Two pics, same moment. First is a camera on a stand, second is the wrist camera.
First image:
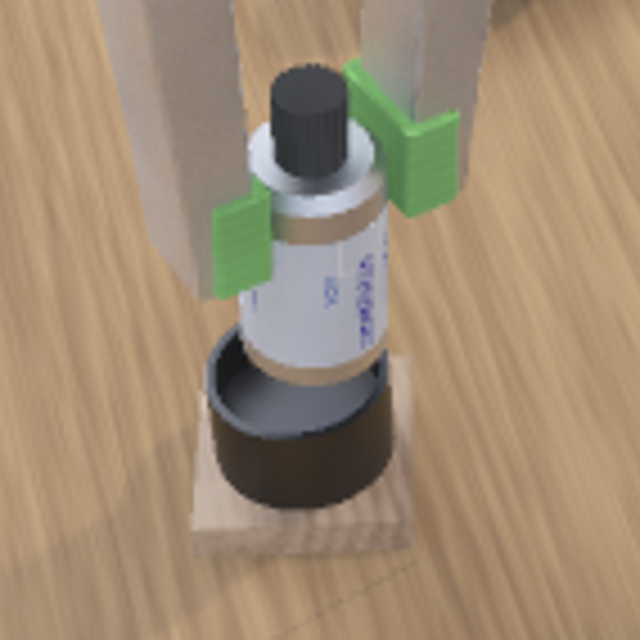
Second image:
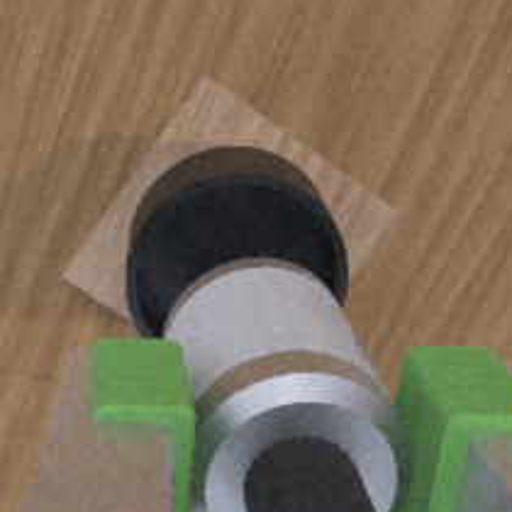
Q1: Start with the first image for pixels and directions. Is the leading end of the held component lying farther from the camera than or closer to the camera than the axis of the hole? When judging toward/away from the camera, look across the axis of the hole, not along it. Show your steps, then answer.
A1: The first image: leading end at (315, 340), hole at (296, 369)
The second image: leading end at (250, 338), hole at (235, 282)
Let g be the gap along the axis, d the offset away from the first image's camera, and s the offset to the right in the first image
s ≈ 3.3 mm
In the first image it looks 3.9 mm out along the axis: 0.69 g + 0.72 d = 3.9
In the second image it looks 7.1 mm out along the axis: 0.32 g - 0.72 d + 0.62 s = 7.1
Solving: g = 8.9 mm, d = -3.1 mm
Answer: closer

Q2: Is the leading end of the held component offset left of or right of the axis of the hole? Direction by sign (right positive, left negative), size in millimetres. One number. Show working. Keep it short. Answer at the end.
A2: Leading end at (315, 340), hole at (296, 369)
Gap along the axis ≈ 8.9 mm
Pushed straight in, it lands at (319, 381)
Its miss has a component of 21.6 px right
Scale that way ≈ 6.53 px/mm
Offset = 21.6 / 6.53 = 3.3 mm
Answer: 3.3

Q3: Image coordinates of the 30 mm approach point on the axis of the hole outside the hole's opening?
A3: (279, 228)

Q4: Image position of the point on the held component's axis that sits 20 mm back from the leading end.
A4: (312, 244)

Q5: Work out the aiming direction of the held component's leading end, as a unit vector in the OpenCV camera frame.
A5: [-0.02, 0.79, 0.61]

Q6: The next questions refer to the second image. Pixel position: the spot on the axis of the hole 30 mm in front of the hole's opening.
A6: (252, 370)

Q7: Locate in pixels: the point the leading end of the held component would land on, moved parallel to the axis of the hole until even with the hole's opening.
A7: (245, 313)

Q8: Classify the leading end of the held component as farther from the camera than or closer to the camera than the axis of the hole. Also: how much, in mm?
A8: 4.5 mm farther

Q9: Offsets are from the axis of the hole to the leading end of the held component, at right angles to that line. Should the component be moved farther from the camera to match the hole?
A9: No
